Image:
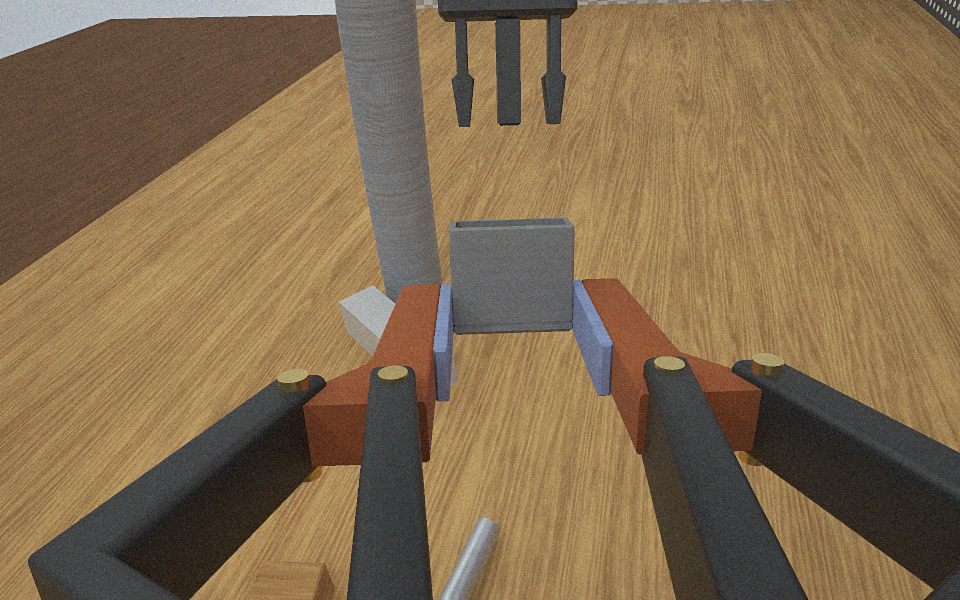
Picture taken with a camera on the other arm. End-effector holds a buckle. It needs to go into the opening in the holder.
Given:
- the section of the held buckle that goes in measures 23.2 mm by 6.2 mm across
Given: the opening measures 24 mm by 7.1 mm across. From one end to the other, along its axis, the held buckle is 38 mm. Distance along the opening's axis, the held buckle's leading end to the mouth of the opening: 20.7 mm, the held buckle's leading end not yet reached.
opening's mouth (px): [510, 223]
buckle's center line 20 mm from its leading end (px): [507, 20]
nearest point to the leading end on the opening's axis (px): [508, 125]
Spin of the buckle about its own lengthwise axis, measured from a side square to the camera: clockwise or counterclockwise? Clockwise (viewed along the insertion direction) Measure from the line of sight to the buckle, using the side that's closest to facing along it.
counterclockwise
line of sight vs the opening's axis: 79 degrees
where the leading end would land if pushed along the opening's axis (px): [510, 223]
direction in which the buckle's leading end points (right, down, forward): [0.03, 0.95, 0.31]
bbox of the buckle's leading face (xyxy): [458, 123, 560, 127]
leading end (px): [508, 125]
